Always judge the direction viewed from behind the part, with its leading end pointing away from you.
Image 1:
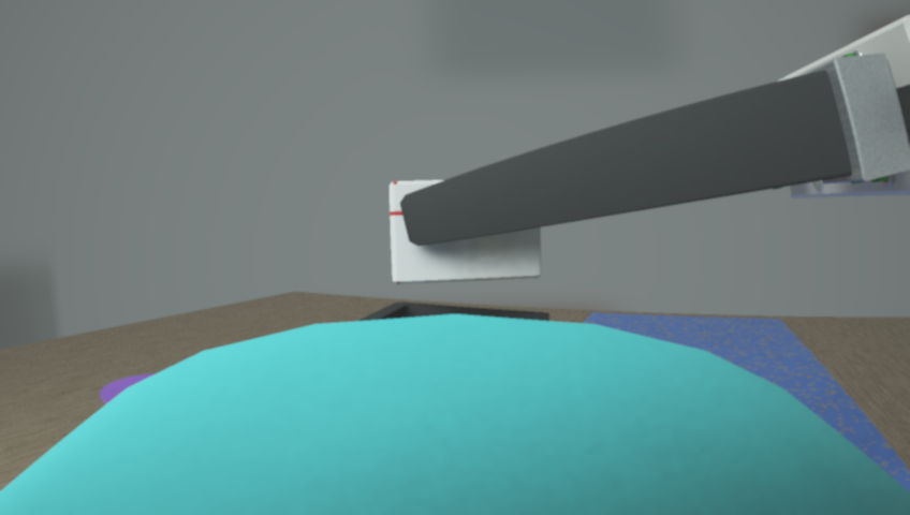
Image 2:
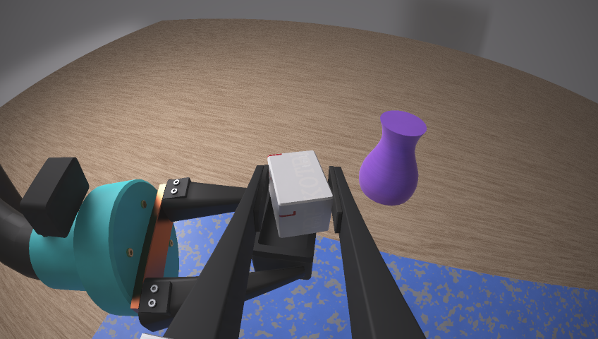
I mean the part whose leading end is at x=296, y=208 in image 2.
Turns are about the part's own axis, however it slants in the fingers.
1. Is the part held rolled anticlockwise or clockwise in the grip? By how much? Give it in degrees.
Anticlockwise, 13 deg

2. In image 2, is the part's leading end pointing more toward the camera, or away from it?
Away

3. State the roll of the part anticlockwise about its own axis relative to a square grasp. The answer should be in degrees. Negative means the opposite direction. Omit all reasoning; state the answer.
13
